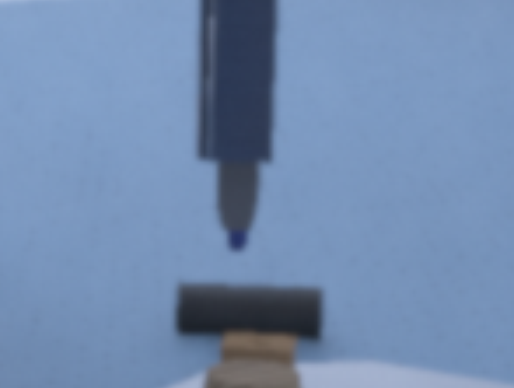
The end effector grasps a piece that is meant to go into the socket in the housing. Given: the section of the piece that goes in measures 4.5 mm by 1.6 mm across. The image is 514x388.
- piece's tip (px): x=235, y=252
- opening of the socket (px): x=258, y=342
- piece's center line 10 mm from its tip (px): x=237, y=204
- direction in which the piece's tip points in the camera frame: [-0.01, 0.98, 0.21]
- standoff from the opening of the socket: 18.5 mm
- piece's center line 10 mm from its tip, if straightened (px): x=237, y=205
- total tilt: 7 degrees
